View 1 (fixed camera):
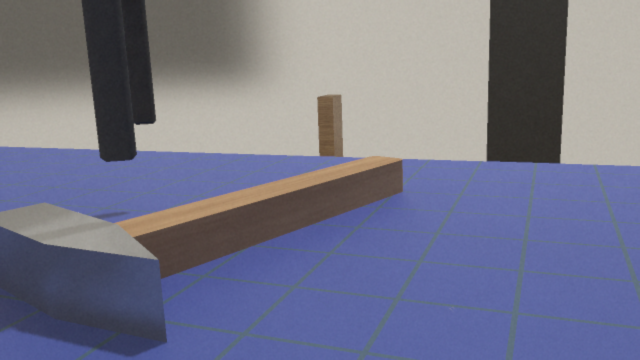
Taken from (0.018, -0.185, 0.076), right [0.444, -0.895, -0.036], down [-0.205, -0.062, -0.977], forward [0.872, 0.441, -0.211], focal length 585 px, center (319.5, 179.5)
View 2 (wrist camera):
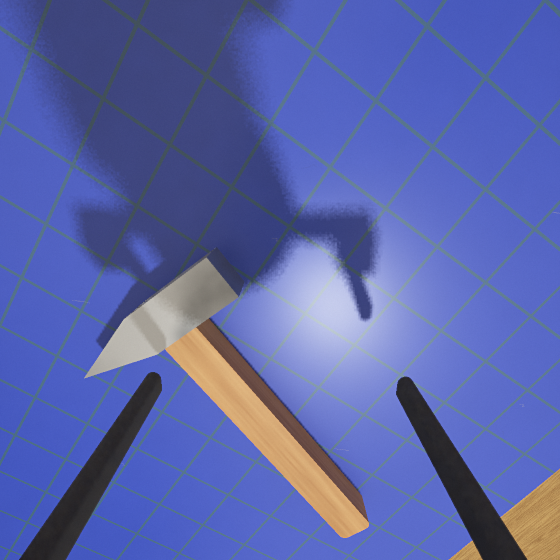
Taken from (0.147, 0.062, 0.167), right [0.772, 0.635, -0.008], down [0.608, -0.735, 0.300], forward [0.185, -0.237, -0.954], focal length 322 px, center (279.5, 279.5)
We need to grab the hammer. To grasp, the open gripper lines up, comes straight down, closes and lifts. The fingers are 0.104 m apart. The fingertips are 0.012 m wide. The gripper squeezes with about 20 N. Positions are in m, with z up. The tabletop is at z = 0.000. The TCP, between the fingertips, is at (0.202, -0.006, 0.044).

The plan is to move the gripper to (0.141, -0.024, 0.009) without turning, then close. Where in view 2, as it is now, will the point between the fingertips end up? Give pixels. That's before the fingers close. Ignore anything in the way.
(170, 303)

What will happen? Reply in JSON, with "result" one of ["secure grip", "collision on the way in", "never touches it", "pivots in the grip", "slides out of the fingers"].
{"result": "secure grip"}
